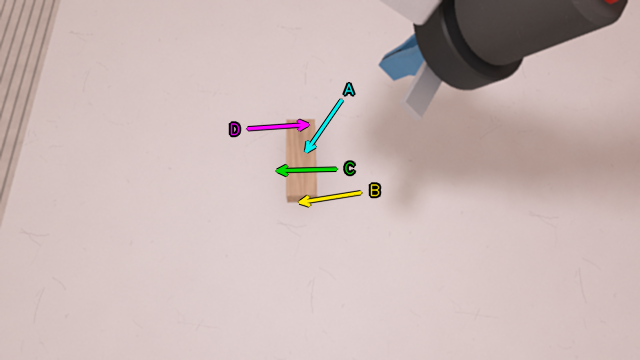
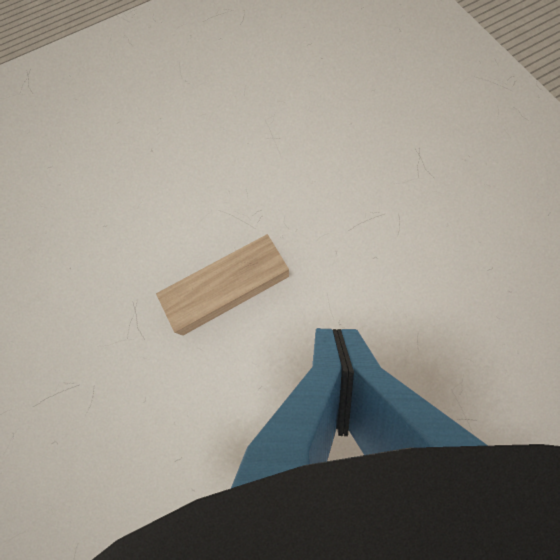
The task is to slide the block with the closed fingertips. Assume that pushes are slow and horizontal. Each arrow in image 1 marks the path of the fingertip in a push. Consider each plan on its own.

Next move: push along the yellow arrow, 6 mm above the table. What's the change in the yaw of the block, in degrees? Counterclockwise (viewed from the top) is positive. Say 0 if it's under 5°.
-24

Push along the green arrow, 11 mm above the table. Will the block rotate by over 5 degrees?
Yes

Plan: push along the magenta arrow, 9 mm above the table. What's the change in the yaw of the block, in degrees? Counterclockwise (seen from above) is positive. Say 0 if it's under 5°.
-39
